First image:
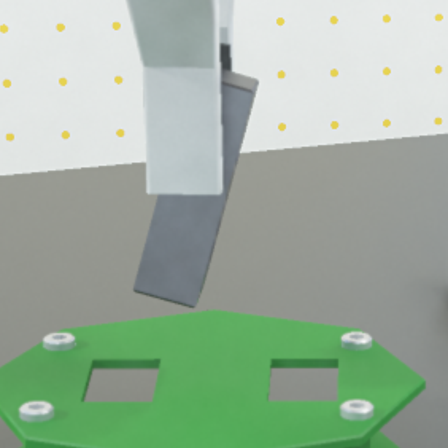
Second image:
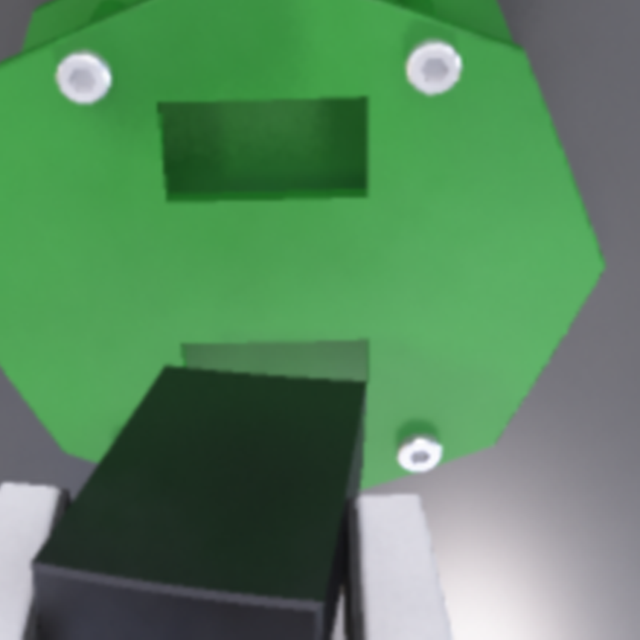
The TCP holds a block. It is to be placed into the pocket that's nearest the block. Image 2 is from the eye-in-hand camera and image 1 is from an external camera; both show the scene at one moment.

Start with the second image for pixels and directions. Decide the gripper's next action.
Swing the block's back end 8° to the right and 16° away from the viewer, pivoting on its leading end. Move the block 1.3 mm to the right and 9.6 mm away from the viewer. Then guide it straight in.
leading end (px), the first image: (168, 289)
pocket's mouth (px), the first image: (121, 380)
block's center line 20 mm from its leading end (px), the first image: (195, 191)
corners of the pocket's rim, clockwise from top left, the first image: (92, 359), (160, 359), (152, 401), (80, 402)
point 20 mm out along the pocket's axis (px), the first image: (117, 283)
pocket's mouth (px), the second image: (276, 380)
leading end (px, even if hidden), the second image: (264, 419)
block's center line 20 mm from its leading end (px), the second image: (230, 505)
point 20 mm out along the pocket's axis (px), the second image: (272, 484)
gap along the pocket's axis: 18.4 mm
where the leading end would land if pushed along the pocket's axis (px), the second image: (268, 325)
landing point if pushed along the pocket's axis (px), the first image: (171, 378)
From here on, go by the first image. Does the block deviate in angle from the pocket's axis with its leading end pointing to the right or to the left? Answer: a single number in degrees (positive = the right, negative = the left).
-16
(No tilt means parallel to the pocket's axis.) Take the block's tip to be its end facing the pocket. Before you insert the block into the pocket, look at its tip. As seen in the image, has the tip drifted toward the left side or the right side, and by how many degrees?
The left side, 16 degrees
